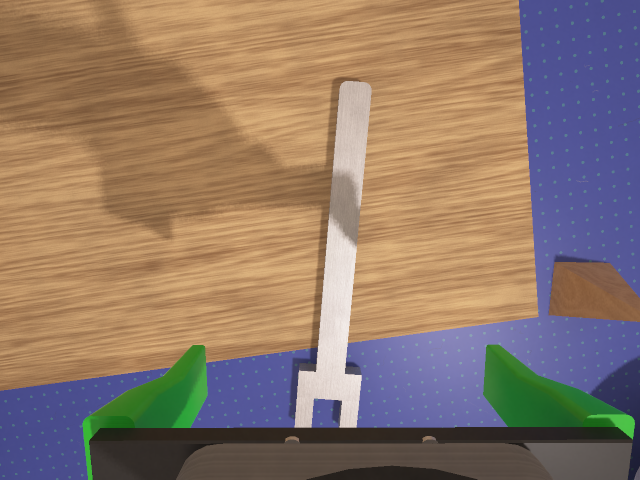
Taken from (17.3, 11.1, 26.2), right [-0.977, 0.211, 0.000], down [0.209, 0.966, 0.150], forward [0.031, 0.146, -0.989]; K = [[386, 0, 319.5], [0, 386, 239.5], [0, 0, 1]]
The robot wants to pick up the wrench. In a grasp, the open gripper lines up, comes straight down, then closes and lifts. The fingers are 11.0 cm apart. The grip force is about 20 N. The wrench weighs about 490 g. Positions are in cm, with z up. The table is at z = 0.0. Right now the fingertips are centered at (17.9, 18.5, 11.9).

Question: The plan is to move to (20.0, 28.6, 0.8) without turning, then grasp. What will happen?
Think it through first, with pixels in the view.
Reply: Open fingertips: (258, 430) and (411, 429)
Their height above the table: 0.8 cm
Way in: clear.
The fingers overlap it by 0.4 cm from their tips.
Width at the pads: 4.4 cm
Once gripped, the pads press on it head-on.
Weight: about 490 g
Center of mass: (337, 283), 10.4 cm horizontally from the middle of where it's gripped
That's more twist than the pads can resist.
Answer: It swings in the fingers, since they grip too far from its center of mass.
